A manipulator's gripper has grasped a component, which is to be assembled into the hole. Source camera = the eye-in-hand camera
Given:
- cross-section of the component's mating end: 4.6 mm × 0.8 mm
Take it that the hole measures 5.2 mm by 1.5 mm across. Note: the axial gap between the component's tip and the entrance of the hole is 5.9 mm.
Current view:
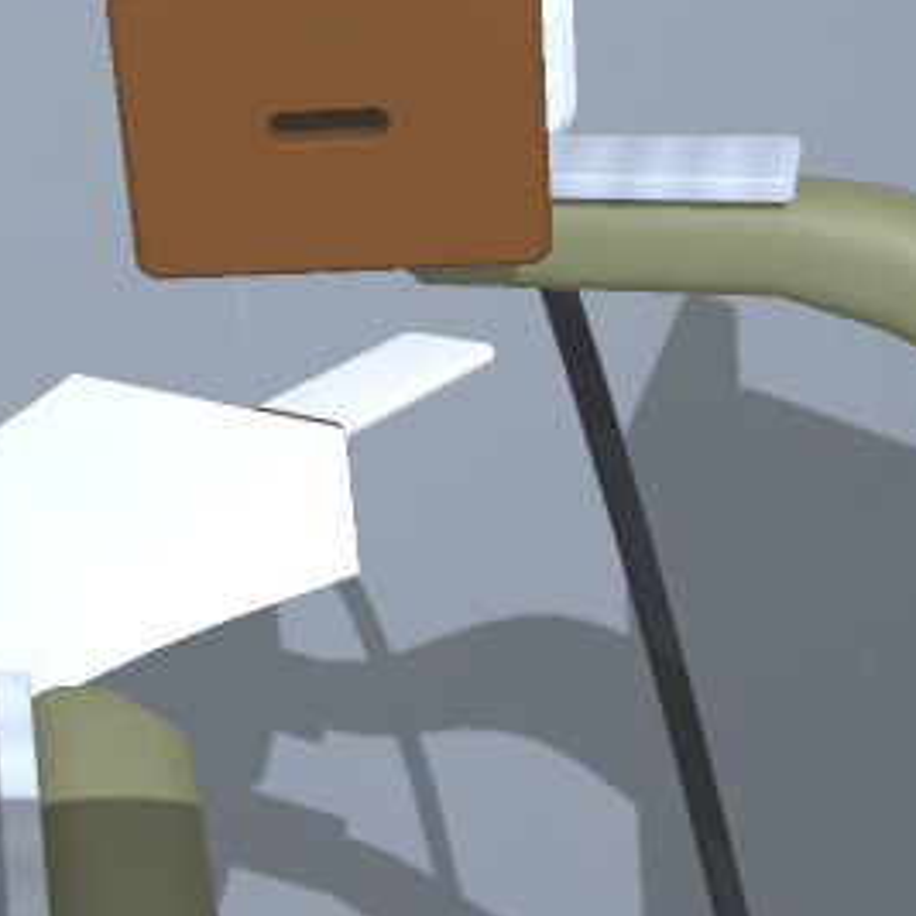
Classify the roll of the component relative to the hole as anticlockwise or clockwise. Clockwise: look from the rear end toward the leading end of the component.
anticlockwise
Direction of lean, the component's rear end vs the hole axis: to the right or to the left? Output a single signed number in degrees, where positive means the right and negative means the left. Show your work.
Leading end at [449, 346]
20 mm back along its center line: [122, 513]
If it were straight, that would be at [444, 611]
The difference has a component of 331.5 px to the left
At about 28.94 px/mm, that's 331.5 / 28.94 = 11.5 mm
Its rear end leans asin(11.5 / 20) = 35° that way, so its leading end points to the right
Final answer: -35
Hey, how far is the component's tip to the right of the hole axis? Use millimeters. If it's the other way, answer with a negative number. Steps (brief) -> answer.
Leading end at [449, 346], hole at [328, 126]
Gap along the axis ≈ 5.9 mm
Pushed straight in, it lands at [450, 284]
Its miss has a component of 134.2 px to the right
Scale that way ≈ 23.95 px/mm
Offset = 134.2 / 23.95 = 5.6 mm
Final answer: 5.6
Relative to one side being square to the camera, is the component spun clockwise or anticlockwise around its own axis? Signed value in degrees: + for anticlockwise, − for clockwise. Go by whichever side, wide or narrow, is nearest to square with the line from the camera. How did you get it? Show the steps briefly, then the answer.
Across its leading end, its midline runs from [448, 337] to [450, 355]
Square to the camera, that would run from [444, 337] to [454, 355]
So it's rolled about 30° clockwise
Final answer: -30
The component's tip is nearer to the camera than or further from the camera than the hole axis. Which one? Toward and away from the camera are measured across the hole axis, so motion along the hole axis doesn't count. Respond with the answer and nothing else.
further
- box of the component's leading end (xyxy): [404, 330, 496, 363]
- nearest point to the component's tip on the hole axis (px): [320, 181]
